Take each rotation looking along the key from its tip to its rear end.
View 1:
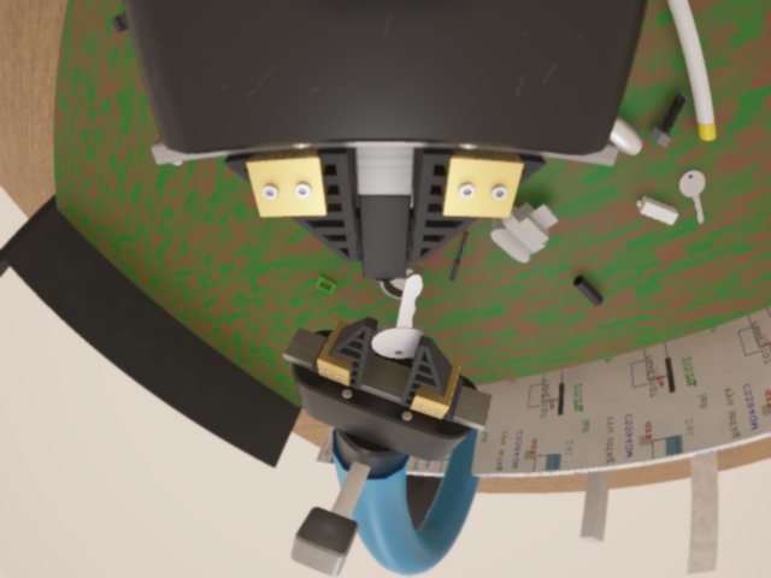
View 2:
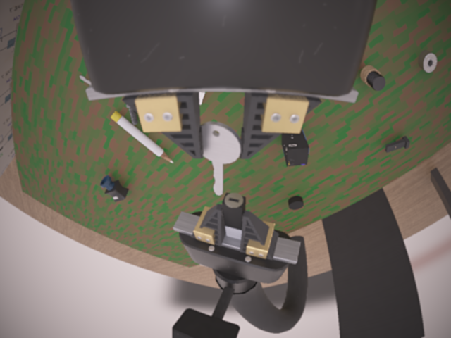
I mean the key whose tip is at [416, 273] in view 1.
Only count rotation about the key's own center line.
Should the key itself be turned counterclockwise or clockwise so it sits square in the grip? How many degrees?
20 deg clockwise
